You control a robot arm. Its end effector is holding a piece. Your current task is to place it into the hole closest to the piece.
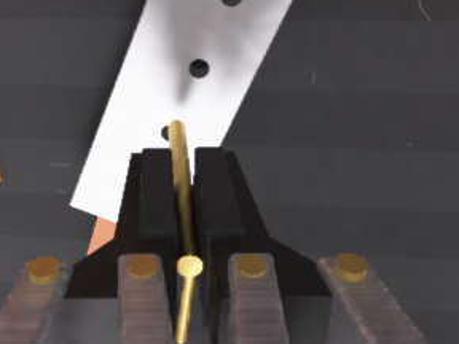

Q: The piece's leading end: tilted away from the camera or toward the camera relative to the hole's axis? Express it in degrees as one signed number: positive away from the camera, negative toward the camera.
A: +1

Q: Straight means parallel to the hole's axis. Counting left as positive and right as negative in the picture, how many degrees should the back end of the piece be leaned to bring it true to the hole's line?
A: 6°

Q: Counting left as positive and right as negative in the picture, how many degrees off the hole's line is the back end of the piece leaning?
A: -6°

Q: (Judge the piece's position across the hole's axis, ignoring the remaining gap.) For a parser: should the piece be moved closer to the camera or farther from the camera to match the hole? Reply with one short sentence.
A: It should be moved farther from the camera.

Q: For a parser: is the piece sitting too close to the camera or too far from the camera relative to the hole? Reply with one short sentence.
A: It is too close to the camera.

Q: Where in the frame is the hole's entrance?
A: [170, 133]

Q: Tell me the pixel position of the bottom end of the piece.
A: [176, 127]

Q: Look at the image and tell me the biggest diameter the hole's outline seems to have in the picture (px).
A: 20

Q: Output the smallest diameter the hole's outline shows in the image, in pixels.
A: 17

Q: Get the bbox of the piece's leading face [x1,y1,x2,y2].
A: [168, 119, 185, 134]

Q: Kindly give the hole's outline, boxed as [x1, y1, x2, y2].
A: [160, 124, 180, 142]

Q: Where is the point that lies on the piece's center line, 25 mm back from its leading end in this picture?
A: [181, 175]

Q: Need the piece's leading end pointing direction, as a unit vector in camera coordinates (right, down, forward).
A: [0.00, -0.38, 0.93]

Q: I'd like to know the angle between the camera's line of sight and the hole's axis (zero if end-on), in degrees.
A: 29

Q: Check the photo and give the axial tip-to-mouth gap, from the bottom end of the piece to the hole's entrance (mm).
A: 8.4

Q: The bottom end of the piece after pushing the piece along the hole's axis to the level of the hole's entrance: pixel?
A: [178, 114]

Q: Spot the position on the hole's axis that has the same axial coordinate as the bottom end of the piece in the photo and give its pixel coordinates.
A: [168, 147]

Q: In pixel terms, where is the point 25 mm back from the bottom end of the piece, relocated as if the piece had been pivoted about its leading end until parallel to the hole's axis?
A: [169, 176]
